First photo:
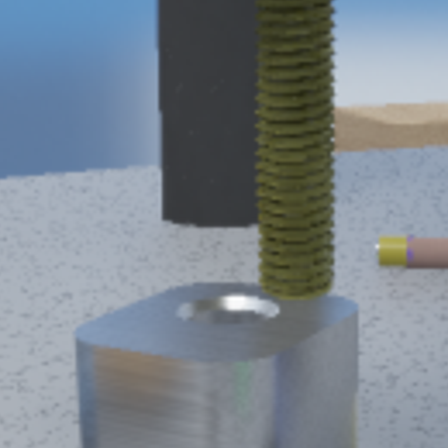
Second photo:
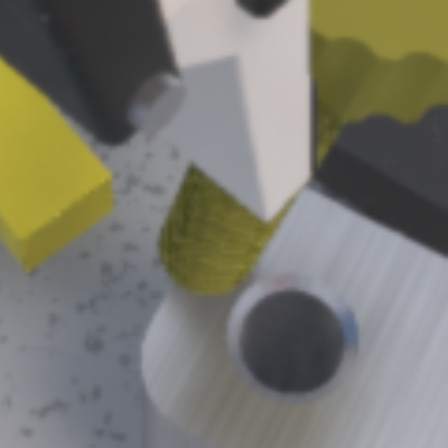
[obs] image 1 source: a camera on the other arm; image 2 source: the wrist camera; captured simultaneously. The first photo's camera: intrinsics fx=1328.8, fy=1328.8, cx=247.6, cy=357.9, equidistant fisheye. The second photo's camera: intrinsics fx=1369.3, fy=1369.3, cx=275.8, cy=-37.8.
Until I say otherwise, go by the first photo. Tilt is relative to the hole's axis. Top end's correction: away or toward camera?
away

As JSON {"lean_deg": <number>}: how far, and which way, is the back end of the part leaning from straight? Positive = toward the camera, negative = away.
{"lean_deg": 9}

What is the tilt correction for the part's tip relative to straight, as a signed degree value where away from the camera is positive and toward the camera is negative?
-9°

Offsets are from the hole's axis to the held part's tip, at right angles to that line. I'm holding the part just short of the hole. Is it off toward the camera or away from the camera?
It's off away from the camera.

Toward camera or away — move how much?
13 mm toward the camera.

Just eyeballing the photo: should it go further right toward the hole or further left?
It should go further left.

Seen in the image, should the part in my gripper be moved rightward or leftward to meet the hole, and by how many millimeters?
Leftward, 14 mm
